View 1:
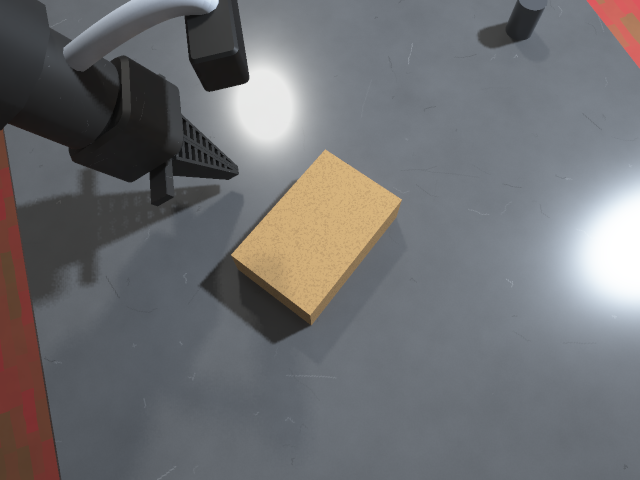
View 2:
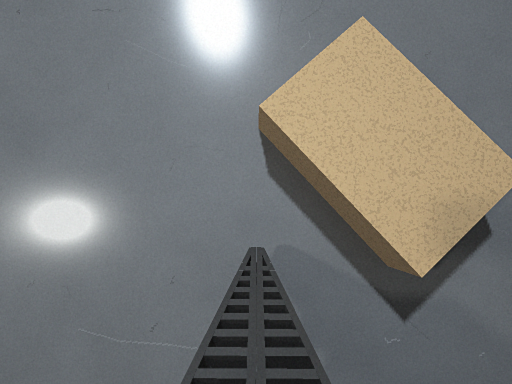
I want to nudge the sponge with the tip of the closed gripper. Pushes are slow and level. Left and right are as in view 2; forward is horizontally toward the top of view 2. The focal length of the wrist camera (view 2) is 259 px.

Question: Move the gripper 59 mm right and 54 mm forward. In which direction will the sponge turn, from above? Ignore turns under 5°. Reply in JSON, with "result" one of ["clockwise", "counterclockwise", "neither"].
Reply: {"result": "neither"}

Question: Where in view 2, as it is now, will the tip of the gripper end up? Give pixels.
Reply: (372, 148)

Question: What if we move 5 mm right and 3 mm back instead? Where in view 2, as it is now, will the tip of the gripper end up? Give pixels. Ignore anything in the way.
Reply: (266, 261)

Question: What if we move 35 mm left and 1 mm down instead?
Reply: (186, 255)
